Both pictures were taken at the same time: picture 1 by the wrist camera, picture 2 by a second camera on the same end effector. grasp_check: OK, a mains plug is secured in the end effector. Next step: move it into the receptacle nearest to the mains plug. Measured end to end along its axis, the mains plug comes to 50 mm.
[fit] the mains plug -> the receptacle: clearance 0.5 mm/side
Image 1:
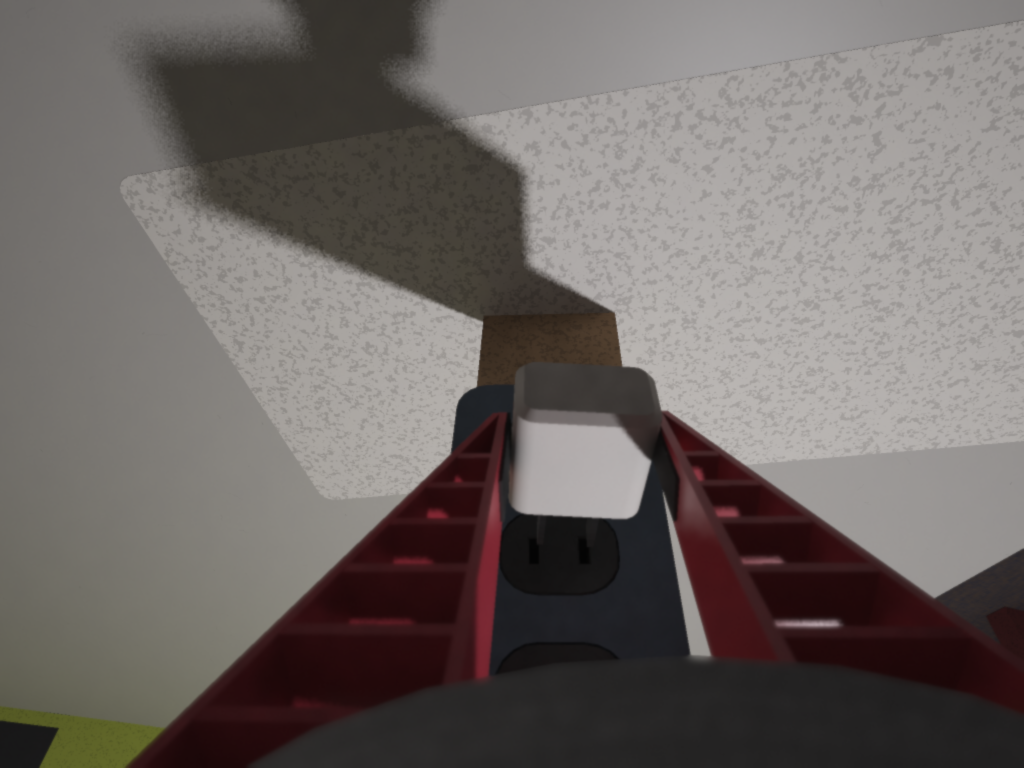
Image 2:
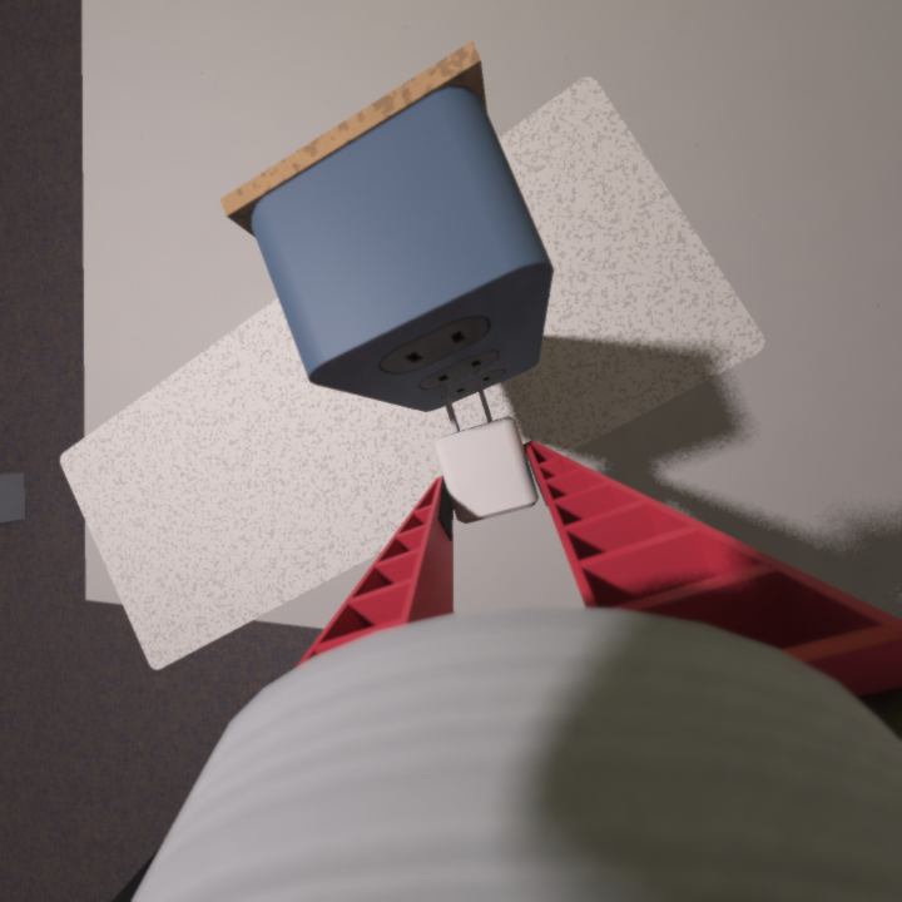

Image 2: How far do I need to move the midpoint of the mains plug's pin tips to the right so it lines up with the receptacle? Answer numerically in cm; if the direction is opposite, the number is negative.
0.1

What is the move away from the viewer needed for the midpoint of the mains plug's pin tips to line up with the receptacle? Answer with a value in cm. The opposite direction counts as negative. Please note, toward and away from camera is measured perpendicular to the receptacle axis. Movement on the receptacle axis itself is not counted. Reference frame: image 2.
-0.3

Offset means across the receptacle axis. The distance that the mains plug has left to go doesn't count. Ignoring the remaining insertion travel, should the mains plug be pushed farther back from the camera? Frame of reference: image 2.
No.

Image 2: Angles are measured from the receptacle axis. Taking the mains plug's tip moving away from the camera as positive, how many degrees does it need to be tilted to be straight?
6°

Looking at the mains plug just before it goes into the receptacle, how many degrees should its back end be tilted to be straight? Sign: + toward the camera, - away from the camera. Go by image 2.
+6°

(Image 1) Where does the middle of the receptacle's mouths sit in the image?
[558, 550]

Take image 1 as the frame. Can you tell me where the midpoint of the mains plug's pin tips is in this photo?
[564, 536]

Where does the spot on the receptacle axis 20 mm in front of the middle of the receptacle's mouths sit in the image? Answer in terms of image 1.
[558, 505]

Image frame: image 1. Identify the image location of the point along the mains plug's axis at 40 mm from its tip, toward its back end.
[582, 422]

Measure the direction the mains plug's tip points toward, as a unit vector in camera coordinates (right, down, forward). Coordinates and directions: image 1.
[-0.04, 0.77, 0.64]

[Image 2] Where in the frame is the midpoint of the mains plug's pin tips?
[458, 378]

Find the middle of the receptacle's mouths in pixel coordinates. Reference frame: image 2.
[459, 371]

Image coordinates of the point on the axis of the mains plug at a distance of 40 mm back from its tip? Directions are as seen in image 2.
[491, 483]

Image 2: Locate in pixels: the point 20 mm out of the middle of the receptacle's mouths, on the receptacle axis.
[480, 423]

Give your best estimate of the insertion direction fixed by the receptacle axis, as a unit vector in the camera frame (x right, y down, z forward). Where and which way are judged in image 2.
[-0.37, -0.93, 0.06]

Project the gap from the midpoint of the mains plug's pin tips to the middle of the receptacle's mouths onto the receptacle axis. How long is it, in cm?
0.2 cm

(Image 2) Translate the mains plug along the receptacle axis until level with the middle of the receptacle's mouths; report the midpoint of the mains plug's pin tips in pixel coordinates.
[456, 374]

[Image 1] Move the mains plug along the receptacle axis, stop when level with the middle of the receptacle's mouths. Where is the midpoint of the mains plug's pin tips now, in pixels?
[564, 540]
